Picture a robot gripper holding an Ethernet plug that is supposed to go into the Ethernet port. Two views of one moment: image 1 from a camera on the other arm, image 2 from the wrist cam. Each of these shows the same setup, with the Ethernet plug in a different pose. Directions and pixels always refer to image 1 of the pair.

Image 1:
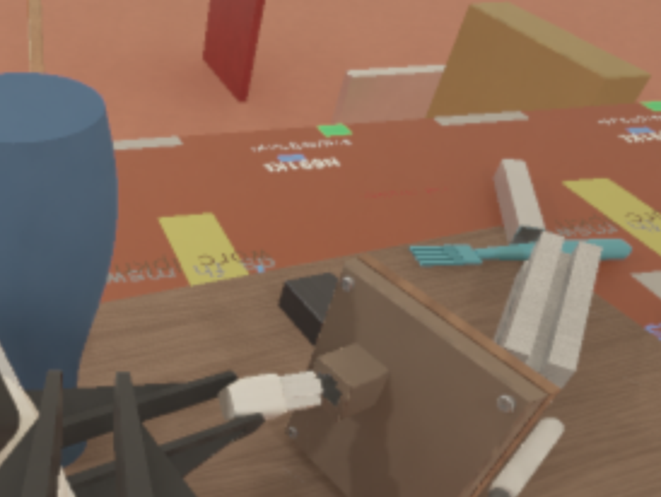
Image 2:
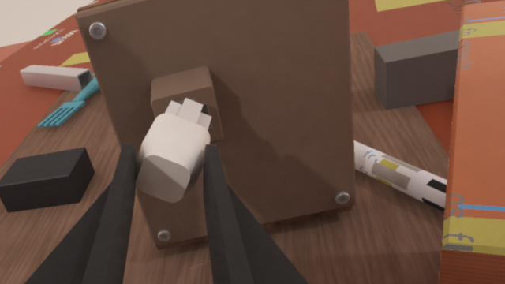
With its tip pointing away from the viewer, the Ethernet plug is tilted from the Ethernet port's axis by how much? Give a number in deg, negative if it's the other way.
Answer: -4
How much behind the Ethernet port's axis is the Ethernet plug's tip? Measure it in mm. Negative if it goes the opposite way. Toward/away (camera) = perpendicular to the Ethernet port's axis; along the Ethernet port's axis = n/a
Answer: -3.6

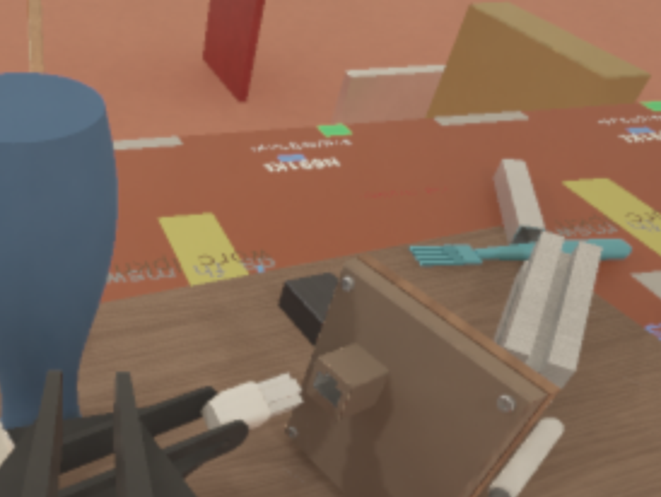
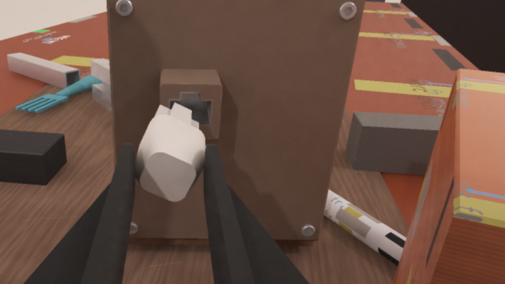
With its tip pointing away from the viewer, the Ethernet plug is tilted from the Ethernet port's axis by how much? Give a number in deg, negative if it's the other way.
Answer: -2
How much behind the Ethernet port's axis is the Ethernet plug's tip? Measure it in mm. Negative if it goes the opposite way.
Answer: 2.0
